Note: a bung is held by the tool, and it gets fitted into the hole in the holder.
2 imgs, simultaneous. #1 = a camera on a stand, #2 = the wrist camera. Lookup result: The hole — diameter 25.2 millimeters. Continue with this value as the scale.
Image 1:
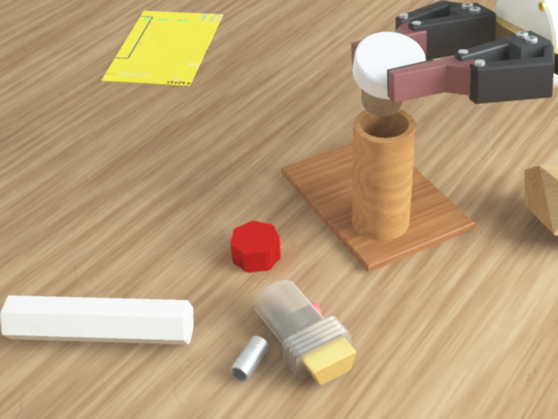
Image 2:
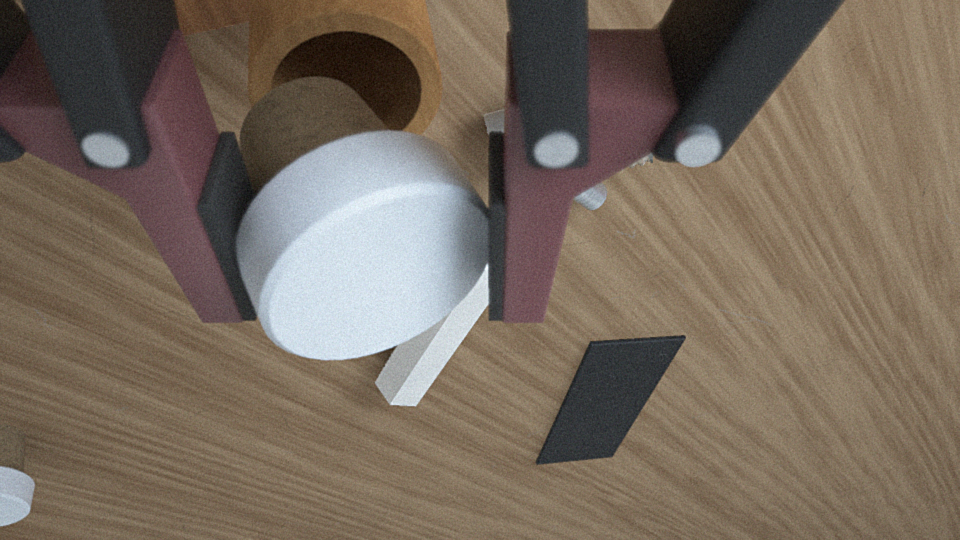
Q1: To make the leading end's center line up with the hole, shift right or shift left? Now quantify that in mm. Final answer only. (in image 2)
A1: right, 7 mm
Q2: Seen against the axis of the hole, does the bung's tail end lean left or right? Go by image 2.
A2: right
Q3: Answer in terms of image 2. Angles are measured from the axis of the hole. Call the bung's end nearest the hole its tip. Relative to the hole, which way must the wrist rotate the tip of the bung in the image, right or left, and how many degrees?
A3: Right, 18 degrees
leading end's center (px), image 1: [381, 100]
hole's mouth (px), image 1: [384, 123]
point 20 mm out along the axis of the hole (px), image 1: [385, 91]
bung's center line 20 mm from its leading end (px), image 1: [386, 75]
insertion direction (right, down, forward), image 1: [0.04, 0.76, 0.65]
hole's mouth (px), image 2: [347, 95]
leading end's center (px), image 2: [304, 131]
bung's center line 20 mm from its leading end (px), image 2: [350, 217]
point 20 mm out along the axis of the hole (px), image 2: [356, 178]
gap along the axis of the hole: 9 mm
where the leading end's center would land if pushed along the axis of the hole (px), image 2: [302, 93]
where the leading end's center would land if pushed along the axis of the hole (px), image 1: [380, 115]
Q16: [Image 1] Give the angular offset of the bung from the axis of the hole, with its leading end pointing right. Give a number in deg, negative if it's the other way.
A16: -6
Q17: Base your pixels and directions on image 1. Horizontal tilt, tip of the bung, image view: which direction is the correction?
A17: Right
